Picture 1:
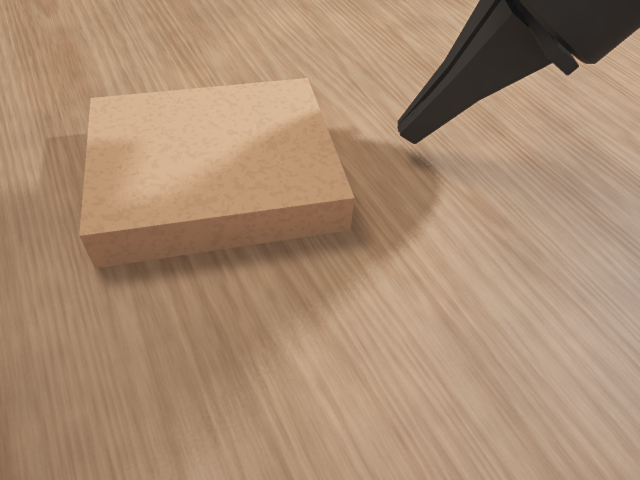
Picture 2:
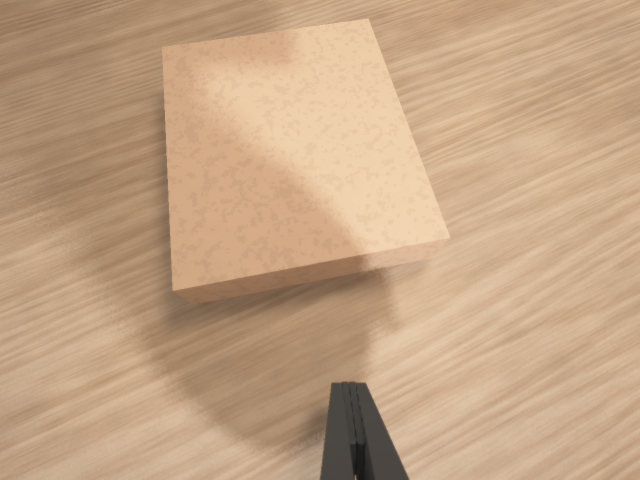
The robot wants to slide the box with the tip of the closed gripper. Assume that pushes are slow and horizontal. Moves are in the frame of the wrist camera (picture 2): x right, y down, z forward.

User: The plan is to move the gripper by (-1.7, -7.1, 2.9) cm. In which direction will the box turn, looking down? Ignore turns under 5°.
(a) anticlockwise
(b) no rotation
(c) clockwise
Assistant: b

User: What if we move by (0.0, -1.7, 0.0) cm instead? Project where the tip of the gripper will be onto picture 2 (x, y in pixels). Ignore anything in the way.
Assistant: (348, 347)

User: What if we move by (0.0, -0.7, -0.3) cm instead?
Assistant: (348, 381)

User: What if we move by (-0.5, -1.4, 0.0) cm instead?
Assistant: (332, 357)
